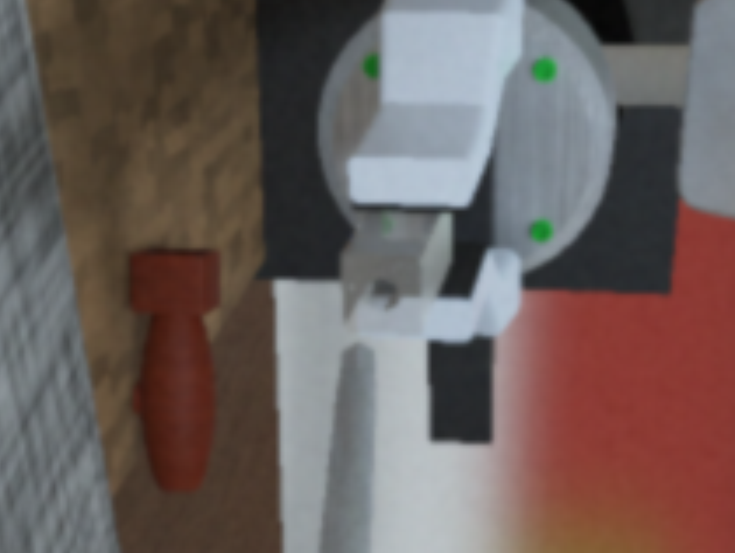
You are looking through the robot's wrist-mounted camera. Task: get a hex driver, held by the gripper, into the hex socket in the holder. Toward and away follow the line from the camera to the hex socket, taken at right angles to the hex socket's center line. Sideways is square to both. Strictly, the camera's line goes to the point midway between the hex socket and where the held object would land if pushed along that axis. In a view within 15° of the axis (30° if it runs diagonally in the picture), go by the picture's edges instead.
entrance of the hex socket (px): (381, 295)
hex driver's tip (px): (359, 358)
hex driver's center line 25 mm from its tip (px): (353, 431)
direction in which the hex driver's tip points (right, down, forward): [-0.04, -0.41, 0.91]
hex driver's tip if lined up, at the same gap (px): (340, 379)
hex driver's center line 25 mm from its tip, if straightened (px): (317, 446)

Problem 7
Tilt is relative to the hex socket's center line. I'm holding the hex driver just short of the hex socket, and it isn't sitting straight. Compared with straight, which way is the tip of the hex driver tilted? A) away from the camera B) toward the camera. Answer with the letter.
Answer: A

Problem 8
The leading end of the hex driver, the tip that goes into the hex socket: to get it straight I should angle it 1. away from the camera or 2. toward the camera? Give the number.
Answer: 2

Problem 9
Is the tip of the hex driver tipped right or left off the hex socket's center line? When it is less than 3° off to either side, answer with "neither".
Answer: left

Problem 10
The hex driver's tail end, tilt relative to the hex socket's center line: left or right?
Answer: right

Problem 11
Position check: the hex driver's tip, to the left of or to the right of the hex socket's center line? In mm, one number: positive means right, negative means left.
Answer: 1.1

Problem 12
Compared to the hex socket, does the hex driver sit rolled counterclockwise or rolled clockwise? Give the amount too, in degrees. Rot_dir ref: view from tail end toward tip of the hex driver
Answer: Unclear from this view: probably between 5.0° clockwise and 23.0° counterclockwise. I'd look again from closer, or from another side.

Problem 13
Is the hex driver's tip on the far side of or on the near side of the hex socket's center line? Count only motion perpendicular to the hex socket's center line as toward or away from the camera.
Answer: near side
